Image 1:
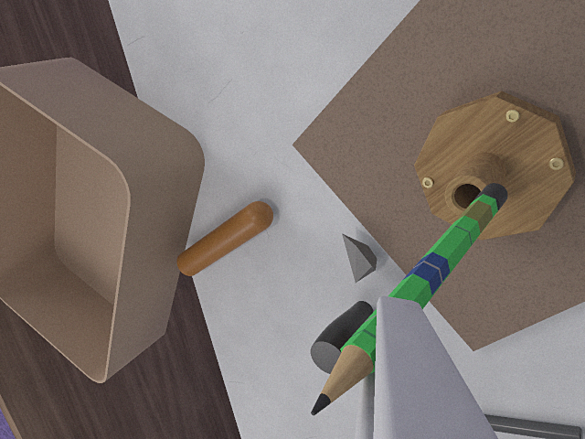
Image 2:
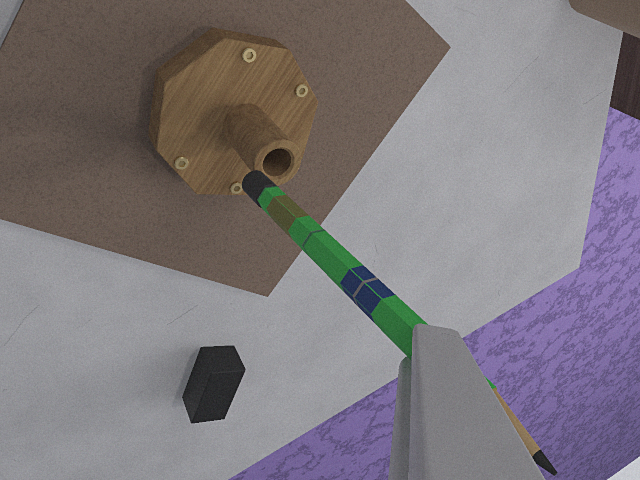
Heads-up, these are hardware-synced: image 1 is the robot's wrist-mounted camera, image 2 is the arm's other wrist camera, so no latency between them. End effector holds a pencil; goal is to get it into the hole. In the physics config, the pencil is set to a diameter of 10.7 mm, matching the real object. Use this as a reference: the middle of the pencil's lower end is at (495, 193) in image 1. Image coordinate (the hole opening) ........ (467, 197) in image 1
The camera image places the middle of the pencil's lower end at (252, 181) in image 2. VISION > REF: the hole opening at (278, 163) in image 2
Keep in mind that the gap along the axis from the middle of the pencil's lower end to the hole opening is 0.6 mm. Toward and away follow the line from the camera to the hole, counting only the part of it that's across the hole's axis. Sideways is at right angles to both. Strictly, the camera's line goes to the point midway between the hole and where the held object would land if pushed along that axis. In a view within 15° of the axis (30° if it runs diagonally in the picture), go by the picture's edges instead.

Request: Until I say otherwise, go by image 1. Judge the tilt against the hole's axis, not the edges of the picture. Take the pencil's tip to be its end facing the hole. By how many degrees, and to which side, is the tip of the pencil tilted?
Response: 5° to the right
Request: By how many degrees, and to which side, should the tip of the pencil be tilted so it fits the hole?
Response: 5° to the left
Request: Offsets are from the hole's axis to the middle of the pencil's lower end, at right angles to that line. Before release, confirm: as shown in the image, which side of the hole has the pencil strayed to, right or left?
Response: Right
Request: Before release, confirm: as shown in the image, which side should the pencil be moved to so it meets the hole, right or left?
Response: Left
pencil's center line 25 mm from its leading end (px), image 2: (282, 210)
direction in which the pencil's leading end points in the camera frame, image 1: [0.59, -0.39, 0.71]
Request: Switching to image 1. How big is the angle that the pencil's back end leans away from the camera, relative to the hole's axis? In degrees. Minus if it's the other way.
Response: 3
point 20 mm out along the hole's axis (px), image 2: (298, 187)
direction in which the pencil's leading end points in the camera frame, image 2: [-0.53, -0.50, 0.68]
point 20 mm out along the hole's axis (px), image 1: (457, 213)
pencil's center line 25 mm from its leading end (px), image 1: (478, 214)
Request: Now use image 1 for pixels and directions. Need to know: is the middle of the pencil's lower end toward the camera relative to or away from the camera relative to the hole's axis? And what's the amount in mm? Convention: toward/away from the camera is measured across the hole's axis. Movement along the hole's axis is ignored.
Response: toward, 8.0 mm
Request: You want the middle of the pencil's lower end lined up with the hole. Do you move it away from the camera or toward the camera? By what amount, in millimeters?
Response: away, 8.0 mm
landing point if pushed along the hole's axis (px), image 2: (252, 180)
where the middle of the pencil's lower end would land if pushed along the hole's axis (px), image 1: (496, 193)
